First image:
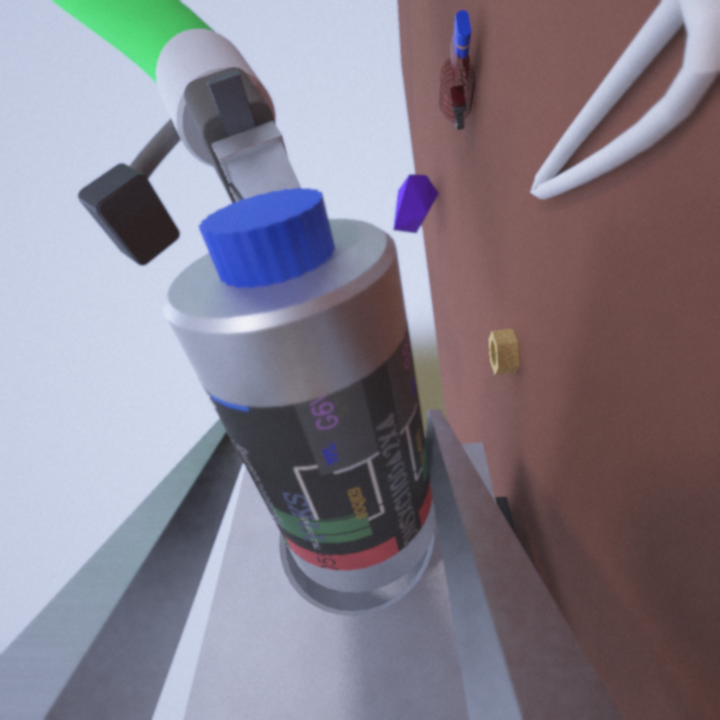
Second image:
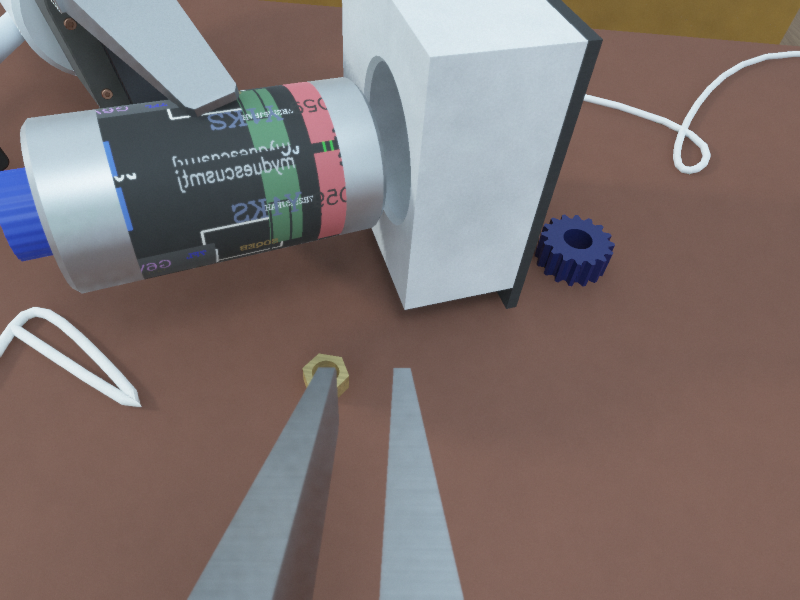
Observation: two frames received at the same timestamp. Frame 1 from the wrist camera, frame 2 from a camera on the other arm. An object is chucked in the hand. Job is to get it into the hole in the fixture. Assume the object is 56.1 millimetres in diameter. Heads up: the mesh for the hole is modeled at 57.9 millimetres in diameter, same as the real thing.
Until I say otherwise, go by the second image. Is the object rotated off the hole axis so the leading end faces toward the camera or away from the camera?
away

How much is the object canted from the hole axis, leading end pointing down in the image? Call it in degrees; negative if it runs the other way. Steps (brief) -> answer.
Leading end at [358, 154]
50 mm back along its center line: [226, 178]
If it were straight, that would be at [224, 173]
The difference has a component of 5.4 px down in the image
At about 2.9 px/mm, that's 5.4 / 2.9 = 1.9 mm
Its rear end leans asin(1.9 / 50) = 2° that way, so its leading end points up in the image
Answer: -2

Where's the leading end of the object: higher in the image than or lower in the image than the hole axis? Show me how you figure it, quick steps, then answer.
Leading end at [358, 154], hole at [385, 143]
Gap along the axis ≈ 10.0 mm
Pushed straight in, it lands at [383, 151]
Its miss has a component of 7.3 px down in the image
Scale that way ≈ 2.71 px/mm
Offset = 7.3 / 2.71 = 2.7 mm
Answer: lower

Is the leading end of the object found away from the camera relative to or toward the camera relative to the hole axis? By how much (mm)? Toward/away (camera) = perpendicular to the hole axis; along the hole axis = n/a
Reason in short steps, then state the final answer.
The second image: leading end at [358, 154], hole at [385, 143]
The first image: leading end at [361, 518], hole at [355, 528]
Let g be the gap along the axis, d the offset away from the second image's camera, and s the offset downward in the second image
s ≈ 2.7 mm
In the second image it looks 10.5 mm out along the axis: 0.97 g + 0.25 d = 10.5
In the first image it looks 2.4 mm out along the axis: 0.45 g - 0.86 d + 0.26 s = 2.4
Solving: g = 10.0 mm, d = 3.3 mm
Answer: away, 3.3 mm
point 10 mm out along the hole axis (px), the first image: [351, 516]
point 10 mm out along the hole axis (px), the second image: [359, 147]
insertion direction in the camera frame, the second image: [0.95, -0.19, 0.24]
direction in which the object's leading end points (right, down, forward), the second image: [0.91, -0.25, 0.34]
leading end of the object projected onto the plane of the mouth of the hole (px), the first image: [365, 530]
